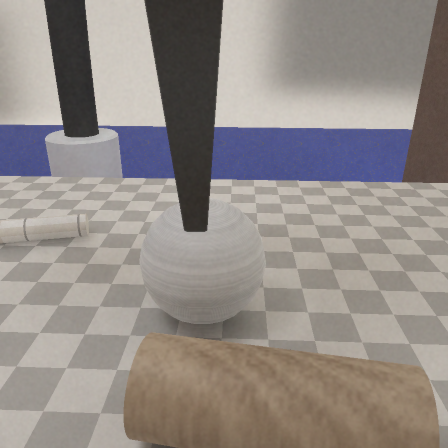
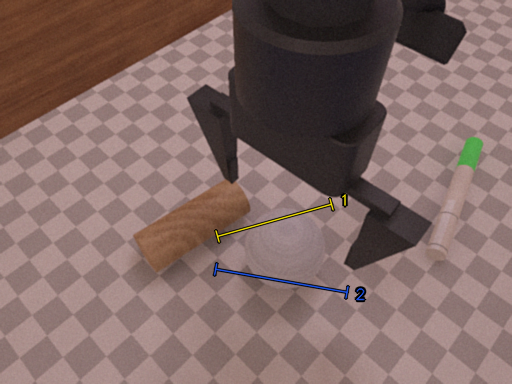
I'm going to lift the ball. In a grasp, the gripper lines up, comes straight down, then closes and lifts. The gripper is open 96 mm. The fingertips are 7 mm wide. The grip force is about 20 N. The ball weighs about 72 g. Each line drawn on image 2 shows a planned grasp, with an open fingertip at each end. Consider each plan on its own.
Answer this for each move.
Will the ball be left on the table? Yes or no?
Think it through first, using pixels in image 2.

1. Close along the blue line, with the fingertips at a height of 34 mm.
Open fingertips: [215, 269] and [346, 292]
Way in: clear.
The fingers overlap it by 15 mm from their tips.
They meet a corner or a slope.
That's too steep for friction to hold.
Answer: Yes

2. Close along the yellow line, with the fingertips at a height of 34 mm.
Open fingertips: [217, 236] and [331, 204]
Way in: clear.
The fingers overlap it by 20 mm from their tips.
They meet a corner or a slope.
That's too steep for friction to hold.
Answer: Yes
